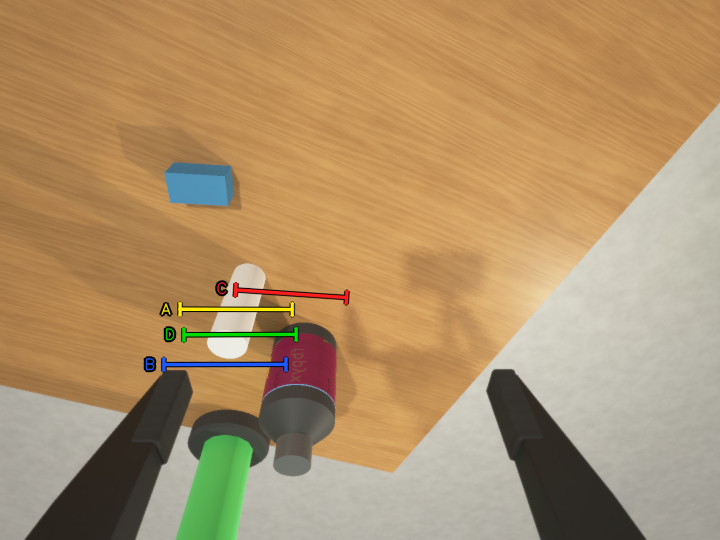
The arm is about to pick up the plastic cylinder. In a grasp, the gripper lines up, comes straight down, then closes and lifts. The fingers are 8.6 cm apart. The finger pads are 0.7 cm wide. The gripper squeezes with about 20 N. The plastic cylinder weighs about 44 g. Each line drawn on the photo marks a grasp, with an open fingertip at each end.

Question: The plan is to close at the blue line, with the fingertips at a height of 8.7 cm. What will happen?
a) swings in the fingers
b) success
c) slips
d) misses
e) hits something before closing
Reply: d
